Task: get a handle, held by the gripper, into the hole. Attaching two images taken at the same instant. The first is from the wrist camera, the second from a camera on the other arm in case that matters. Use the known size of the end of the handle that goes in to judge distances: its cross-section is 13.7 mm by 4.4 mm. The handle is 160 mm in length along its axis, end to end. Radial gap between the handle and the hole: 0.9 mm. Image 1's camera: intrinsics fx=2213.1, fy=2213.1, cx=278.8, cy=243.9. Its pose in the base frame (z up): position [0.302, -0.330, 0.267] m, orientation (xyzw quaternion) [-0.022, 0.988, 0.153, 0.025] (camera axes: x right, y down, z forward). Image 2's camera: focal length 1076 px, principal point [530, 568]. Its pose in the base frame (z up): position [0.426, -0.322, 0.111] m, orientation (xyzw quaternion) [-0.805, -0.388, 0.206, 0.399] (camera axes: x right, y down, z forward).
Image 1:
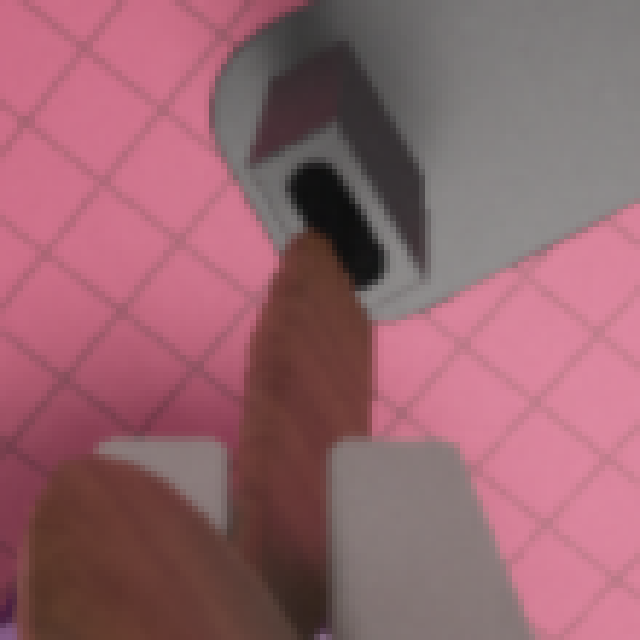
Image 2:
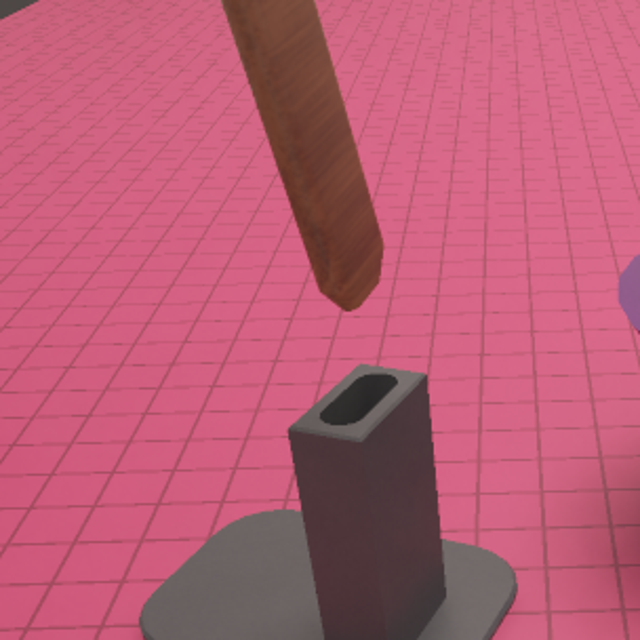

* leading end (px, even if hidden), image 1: [331, 287]
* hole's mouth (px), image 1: [337, 225]
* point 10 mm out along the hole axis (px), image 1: [334, 254]
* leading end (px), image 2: [360, 294]
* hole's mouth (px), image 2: [359, 398]
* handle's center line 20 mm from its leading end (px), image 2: [313, 142]
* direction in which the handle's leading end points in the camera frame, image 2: [0.17, 0.72, 0.68]
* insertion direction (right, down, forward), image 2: [0.02, 0.80, 0.60]
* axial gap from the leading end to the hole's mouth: 14 mm
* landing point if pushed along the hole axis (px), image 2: [373, 393]
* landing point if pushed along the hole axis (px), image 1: [336, 244]
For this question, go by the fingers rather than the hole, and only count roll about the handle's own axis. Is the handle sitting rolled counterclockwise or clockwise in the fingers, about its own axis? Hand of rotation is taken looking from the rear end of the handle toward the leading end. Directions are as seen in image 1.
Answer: counterclockwise
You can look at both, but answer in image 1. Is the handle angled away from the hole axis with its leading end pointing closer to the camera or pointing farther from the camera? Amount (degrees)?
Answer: 11 deg farther
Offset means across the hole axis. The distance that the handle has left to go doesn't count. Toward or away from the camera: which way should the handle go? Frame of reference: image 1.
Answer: Toward the camera
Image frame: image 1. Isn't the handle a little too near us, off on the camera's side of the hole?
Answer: No
